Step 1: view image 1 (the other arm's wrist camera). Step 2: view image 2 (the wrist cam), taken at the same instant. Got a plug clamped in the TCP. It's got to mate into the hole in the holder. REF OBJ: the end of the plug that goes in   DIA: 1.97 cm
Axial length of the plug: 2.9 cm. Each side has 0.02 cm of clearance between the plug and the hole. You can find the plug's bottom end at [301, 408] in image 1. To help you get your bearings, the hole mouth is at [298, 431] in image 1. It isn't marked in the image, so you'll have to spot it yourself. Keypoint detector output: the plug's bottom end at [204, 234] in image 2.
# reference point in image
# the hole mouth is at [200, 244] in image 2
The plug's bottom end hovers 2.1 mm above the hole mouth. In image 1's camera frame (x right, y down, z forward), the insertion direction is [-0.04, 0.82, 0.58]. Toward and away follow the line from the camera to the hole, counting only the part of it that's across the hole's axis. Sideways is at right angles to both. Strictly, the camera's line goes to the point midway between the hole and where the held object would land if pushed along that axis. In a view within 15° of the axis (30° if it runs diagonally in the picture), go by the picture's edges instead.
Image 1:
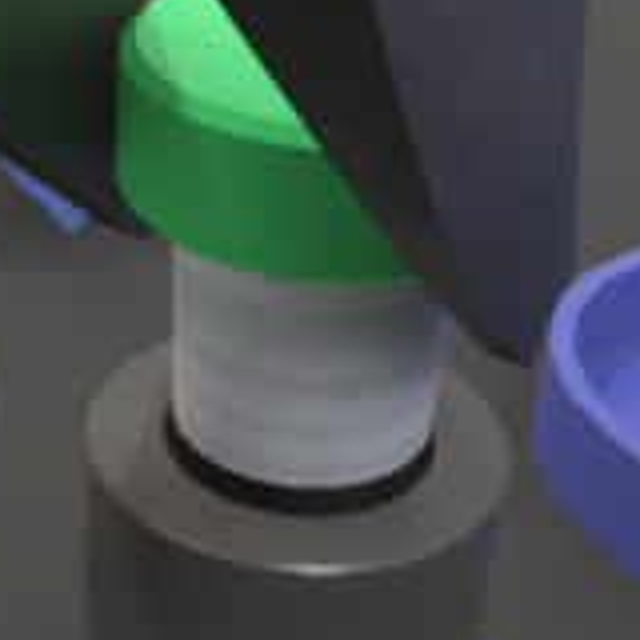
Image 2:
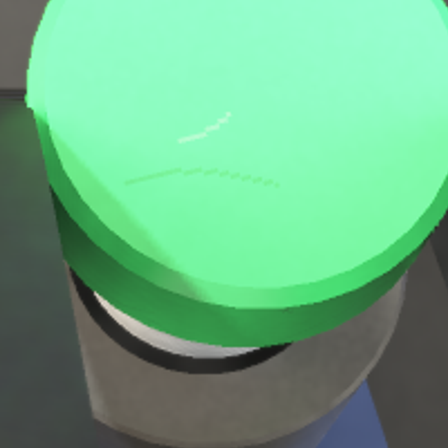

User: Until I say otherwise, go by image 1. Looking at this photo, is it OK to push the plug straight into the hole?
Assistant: Yes. It's lined up and straight, so guide it straight in.
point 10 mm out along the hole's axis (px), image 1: [310, 316]
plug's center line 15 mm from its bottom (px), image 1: [318, 227]
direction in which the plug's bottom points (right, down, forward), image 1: [-0.04, 0.82, 0.57]
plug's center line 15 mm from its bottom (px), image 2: [227, 164]
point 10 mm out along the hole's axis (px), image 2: [216, 200]
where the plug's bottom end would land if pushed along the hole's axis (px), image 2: [201, 243]
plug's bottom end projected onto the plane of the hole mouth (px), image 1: [299, 431]
